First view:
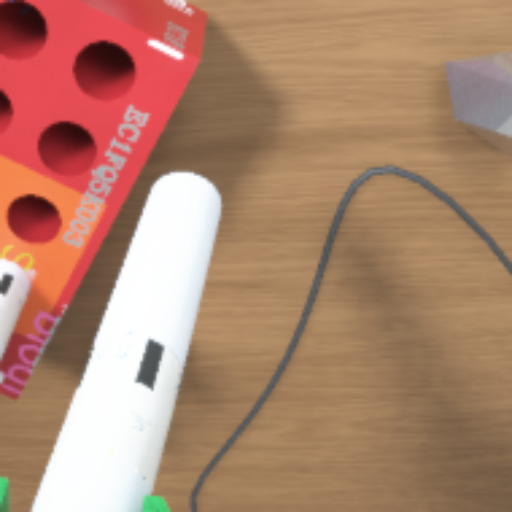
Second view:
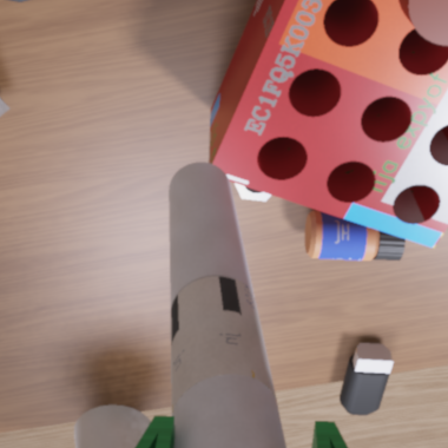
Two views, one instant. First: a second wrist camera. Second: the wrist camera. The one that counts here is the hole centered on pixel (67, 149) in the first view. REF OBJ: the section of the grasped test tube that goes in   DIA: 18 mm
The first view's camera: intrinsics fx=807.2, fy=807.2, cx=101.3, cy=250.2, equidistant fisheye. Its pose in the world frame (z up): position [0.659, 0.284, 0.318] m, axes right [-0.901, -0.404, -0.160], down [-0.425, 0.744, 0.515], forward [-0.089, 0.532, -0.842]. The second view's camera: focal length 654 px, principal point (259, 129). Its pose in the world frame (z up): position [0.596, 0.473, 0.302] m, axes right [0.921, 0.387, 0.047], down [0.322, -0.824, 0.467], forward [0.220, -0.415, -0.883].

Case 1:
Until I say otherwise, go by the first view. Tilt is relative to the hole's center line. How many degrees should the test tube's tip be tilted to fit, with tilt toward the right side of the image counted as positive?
-3°
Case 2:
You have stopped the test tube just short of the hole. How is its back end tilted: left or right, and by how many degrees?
Left, 3°
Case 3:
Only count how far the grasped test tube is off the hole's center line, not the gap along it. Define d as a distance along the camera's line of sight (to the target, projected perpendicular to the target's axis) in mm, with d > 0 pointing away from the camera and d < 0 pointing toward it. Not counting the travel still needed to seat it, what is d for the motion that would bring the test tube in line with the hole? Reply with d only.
19
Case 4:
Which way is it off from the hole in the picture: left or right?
Right
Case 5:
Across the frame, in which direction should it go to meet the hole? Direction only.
left
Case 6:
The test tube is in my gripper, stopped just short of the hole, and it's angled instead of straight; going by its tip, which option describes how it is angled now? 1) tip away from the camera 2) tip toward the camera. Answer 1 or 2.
2
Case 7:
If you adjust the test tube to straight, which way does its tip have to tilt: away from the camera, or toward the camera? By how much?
Away from the camera, 7 degrees
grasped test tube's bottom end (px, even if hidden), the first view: (186, 201)
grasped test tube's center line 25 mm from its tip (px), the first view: (167, 263)
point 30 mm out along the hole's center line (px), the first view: (45, 193)
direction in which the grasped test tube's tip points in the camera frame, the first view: [0.25, -0.60, 0.76]
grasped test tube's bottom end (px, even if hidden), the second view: (199, 188)
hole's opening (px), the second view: (314, 93)
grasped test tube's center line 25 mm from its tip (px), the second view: (204, 232)
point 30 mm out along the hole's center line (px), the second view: (326, 134)
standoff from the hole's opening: 44 mm
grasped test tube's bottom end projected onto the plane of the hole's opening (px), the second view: (204, 119)
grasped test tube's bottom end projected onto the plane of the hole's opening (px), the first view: (196, 132)
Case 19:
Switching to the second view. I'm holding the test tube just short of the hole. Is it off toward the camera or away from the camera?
It's off away from the camera.
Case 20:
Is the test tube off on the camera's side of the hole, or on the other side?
the other side
